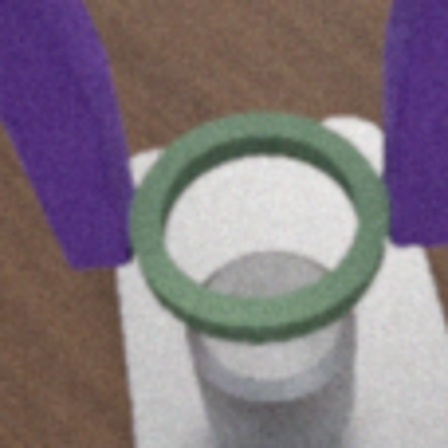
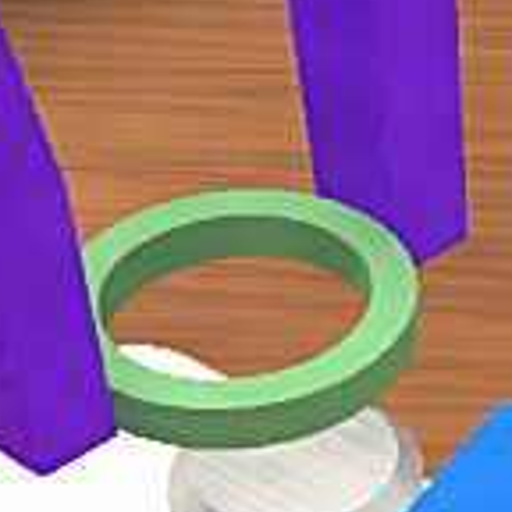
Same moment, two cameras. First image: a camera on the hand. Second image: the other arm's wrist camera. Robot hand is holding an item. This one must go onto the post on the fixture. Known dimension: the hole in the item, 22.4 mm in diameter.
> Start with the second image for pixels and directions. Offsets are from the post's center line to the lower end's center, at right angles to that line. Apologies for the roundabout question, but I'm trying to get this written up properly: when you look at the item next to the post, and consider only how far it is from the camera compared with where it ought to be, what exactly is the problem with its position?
It's too far from the camera
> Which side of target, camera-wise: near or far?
Far.
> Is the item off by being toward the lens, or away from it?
Away from the lens, 4.2 mm.
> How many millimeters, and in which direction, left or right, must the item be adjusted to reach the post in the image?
3.4 mm, right
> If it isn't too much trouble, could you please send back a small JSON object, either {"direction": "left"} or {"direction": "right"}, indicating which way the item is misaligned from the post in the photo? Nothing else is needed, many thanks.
{"direction": "left"}
